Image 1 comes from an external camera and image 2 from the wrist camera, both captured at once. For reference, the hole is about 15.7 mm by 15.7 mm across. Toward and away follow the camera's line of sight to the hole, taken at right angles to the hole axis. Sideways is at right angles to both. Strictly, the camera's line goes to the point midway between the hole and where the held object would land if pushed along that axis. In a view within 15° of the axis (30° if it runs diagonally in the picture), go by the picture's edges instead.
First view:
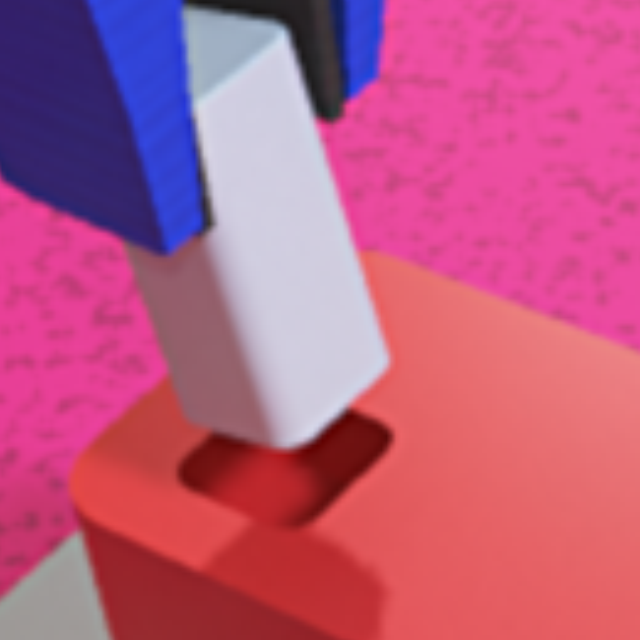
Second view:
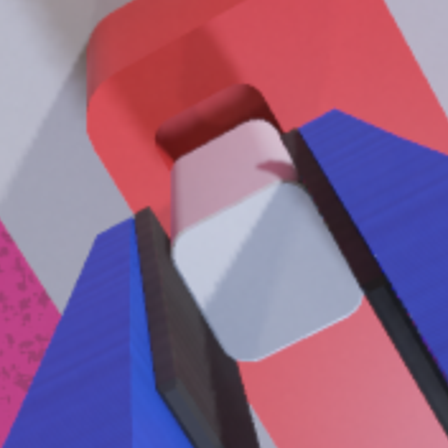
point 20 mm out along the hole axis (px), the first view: (247, 280)
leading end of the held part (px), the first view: (286, 388)
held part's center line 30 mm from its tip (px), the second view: (263, 262)
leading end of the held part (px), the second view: (242, 190)
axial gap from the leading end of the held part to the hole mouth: 9 mm
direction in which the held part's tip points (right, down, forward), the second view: [0.14, -0.11, 0.98]
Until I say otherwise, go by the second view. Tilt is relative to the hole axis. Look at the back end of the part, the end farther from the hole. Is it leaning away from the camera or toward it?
Toward it
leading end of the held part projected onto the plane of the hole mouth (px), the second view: (233, 165)
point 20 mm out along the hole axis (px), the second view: (247, 210)
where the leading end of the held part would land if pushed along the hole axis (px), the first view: (302, 463)
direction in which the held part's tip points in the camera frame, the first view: [0.22, 0.82, 0.53]
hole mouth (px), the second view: (226, 152)
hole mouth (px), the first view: (285, 454)
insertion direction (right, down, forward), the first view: [0.10, 0.78, 0.62]
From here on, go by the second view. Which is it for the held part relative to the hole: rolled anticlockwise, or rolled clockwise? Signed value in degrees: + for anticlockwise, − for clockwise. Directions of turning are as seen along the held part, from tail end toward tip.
0
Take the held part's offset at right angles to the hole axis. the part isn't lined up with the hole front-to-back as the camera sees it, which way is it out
back, away from the camera
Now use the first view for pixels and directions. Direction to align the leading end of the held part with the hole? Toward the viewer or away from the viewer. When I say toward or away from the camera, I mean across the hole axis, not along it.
away
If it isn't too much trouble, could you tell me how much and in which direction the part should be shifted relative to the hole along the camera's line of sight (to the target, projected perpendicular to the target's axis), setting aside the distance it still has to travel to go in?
2 mm away from the camera
